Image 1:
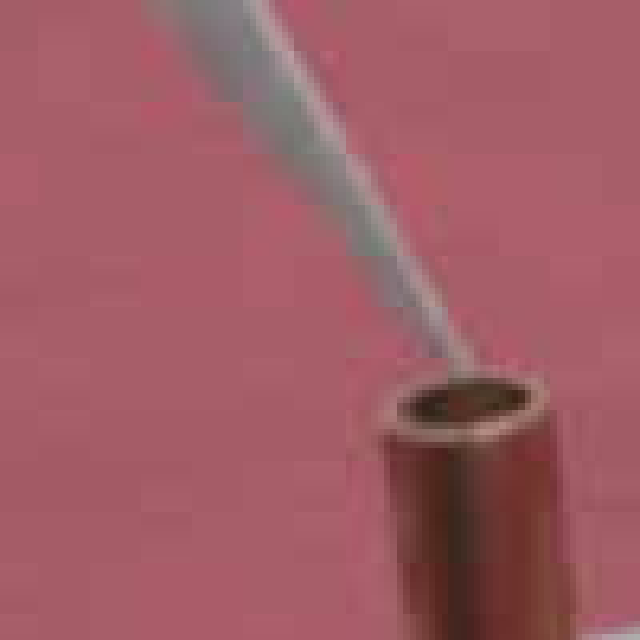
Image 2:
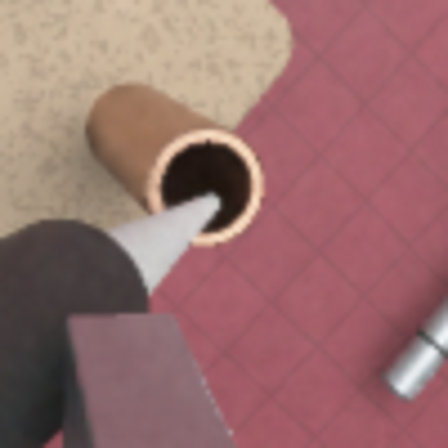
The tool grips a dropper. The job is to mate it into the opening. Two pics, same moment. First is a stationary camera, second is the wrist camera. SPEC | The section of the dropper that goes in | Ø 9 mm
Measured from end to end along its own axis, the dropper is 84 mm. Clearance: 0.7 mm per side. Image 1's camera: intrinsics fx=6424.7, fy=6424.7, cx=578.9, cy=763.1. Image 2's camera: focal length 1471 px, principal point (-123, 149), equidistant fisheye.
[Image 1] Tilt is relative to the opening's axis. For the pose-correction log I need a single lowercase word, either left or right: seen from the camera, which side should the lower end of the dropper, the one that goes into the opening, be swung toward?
left
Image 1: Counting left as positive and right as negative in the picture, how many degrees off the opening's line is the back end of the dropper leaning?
26°
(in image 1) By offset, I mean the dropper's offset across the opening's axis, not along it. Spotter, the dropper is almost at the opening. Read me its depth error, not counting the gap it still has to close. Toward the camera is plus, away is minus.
+1 mm
